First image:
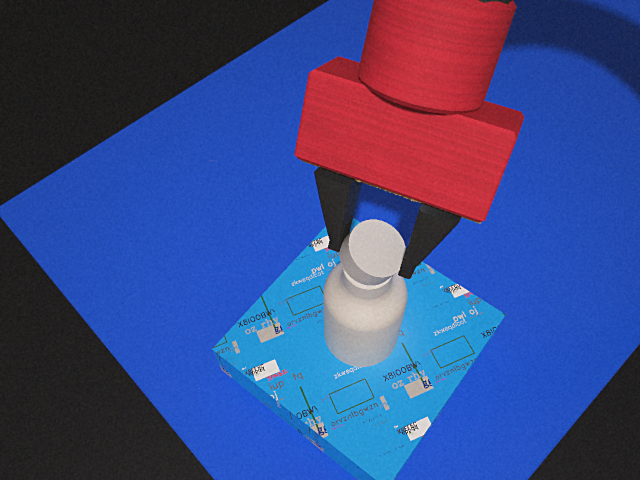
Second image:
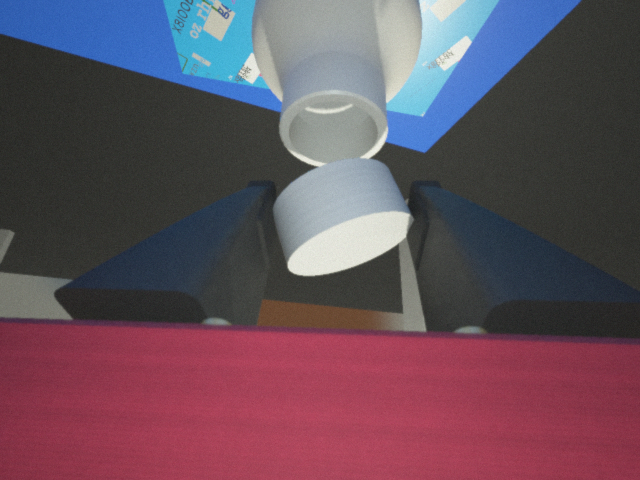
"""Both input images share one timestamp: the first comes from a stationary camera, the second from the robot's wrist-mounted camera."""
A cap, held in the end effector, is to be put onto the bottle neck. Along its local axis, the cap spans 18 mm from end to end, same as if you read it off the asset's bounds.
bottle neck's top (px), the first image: (368, 266)
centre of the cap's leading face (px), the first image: (367, 257)
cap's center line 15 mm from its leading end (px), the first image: (376, 249)
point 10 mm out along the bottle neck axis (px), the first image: (369, 258)
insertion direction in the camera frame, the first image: [0.01, 0.51, 0.86]
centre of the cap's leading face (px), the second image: (332, 199)
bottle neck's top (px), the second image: (333, 136)
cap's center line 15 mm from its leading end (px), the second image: (348, 240)
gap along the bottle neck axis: 21 mm
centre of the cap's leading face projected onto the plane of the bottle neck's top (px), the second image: (333, 147)
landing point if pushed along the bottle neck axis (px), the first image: (365, 272)
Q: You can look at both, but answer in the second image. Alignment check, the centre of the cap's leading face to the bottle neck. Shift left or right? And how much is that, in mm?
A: 0 mm
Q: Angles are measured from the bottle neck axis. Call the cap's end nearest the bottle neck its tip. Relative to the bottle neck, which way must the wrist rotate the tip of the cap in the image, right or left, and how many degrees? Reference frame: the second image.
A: Right, 20.2 degrees
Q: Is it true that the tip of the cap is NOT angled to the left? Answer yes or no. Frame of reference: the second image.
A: no
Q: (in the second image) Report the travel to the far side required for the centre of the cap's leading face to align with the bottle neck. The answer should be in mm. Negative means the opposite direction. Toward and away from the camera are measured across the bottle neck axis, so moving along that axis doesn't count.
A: -5
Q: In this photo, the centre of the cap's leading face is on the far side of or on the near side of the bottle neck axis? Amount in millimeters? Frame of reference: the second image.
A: far side, 5 mm
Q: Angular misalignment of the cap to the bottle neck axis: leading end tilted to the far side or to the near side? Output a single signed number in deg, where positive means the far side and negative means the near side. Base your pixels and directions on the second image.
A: +0.5
